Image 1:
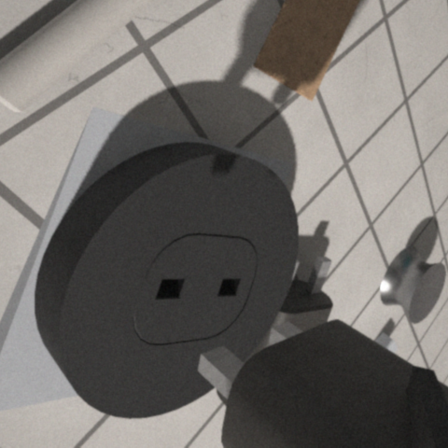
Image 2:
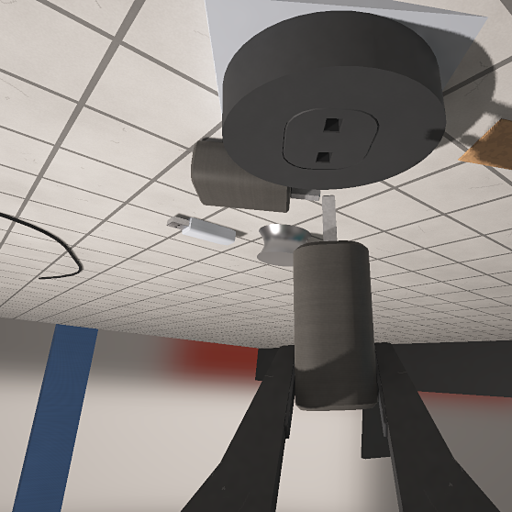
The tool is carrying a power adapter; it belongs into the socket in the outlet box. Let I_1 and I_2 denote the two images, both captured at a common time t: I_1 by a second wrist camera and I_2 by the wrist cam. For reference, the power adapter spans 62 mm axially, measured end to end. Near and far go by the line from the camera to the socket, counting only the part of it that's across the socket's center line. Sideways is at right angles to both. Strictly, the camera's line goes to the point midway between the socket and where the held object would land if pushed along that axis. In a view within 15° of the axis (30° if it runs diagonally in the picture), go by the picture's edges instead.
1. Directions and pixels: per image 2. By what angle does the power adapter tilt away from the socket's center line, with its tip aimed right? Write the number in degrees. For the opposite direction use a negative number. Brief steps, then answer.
Tip at (329, 211)
50 mm back along its center line: (335, 363)
If it were straight, that would be at (339, 363)
The difference has a component of 3.3 px left
At about 3.25 px/mm, that's 3.3 / 3.25 = 1.0 mm
Its rear end leans asin(1.0 / 50) = 1° that way, so its tip points right
Final answer: +1
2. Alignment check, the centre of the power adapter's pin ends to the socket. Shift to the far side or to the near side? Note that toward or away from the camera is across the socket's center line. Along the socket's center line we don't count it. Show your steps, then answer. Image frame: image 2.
Image 2: tip at (329, 211), socket at (328, 142)
Image 1: tip at (246, 342), socket at (202, 287)
Let g be the gap along the axis, d the offset away from image 2's camera, and s the offset to the right in image 2
s ≈ -1.1 mm
In image 2 it looks 22.3 mm out along the axis: 0.86 g + 0.51 d = 22.3
In image 1 it looks 4.4 mm across the axis (down is positive): -0.6 d - 0.8 s = 4.4
Solving: g = 29.4 mm, d = -5.9 mm
Final answer: Far side
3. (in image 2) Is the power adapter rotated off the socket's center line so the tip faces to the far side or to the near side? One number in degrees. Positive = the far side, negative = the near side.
0
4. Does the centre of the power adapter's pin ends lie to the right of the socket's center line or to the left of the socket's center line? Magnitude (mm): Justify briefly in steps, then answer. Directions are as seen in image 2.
Tip at (329, 211), socket at (328, 142)
Gap along the axis ≈ 29.4 mm
Pushed straight in, it lands at (325, 134)
Its miss has a component of 3.0 px left
Scale that way ≈ 2.76 px/mm
Offset = 3.0 / 2.76 = 1.1 mm
Final answer: 1.1 mm left
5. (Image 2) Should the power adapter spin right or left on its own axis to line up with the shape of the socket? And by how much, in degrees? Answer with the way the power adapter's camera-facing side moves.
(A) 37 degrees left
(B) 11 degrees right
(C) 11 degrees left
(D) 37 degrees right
B
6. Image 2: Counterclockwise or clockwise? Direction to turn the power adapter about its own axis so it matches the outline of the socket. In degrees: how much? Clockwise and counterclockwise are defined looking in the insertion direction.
11 degrees clockwise
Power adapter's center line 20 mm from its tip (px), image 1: (300, 386)
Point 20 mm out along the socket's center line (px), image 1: (242, 316)
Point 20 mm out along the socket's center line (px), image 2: (331, 192)
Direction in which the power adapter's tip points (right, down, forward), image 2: [-0.03, -0.97, 0.25]
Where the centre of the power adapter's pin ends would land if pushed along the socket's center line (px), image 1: (185, 295)
